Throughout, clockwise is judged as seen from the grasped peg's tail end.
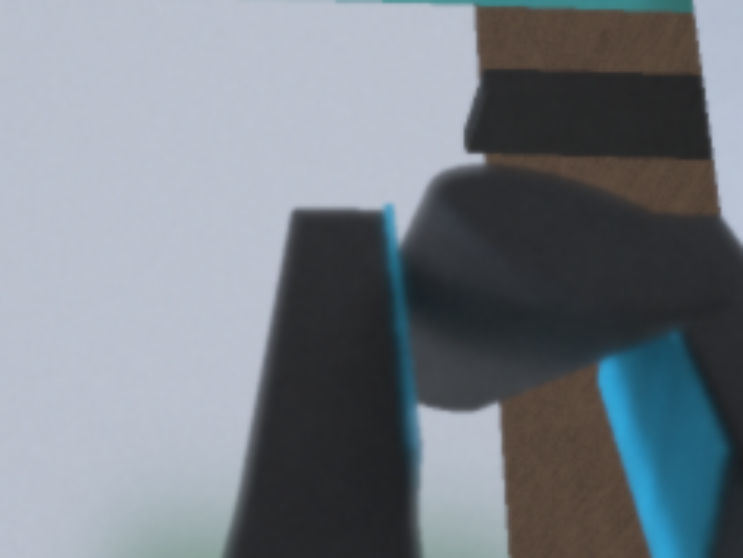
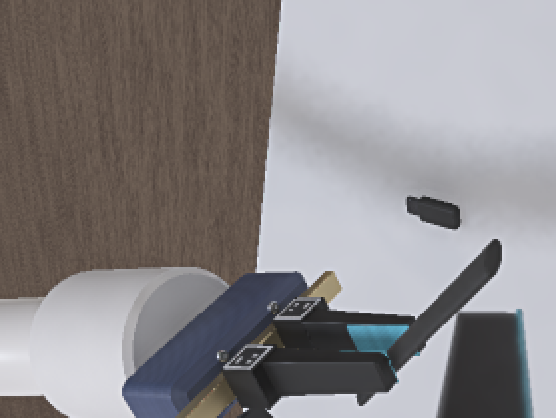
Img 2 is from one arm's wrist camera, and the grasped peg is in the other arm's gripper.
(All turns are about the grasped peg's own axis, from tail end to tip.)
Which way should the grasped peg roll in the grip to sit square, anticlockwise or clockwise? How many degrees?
20° anticlockwise
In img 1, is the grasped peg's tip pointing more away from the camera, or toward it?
Away
